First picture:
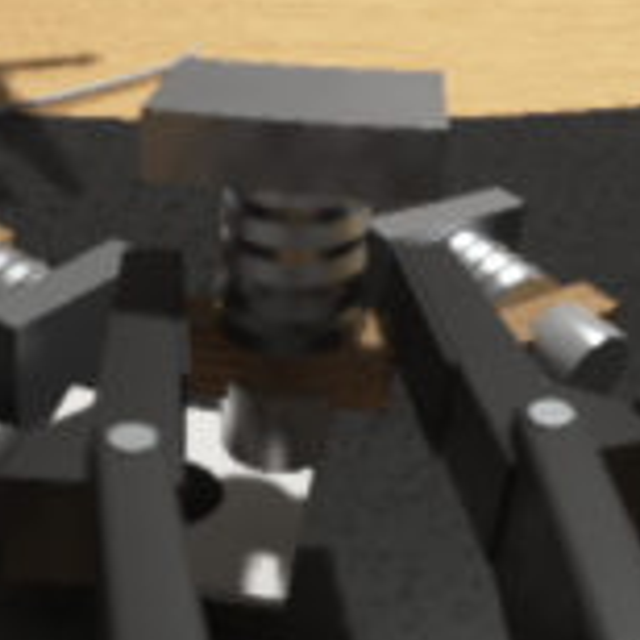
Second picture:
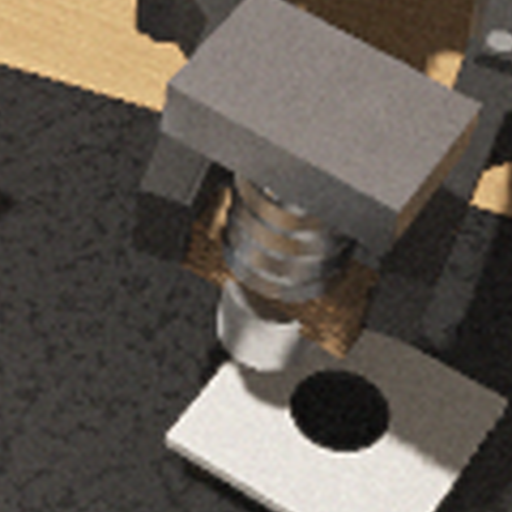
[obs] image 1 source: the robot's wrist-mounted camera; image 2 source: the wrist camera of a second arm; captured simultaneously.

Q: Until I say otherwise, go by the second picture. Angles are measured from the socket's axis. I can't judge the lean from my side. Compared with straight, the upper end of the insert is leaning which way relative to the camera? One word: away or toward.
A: toward
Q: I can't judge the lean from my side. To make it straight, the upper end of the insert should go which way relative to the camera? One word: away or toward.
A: away
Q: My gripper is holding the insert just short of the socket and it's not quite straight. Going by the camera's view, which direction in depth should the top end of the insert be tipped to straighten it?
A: Away from the camera
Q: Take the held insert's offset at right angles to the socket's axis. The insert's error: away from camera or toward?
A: Away from the camera.
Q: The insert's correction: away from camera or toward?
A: Toward the camera.
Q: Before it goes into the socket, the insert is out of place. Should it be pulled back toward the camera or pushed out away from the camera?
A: Pulled back
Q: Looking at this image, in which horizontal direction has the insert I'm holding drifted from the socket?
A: To the left.
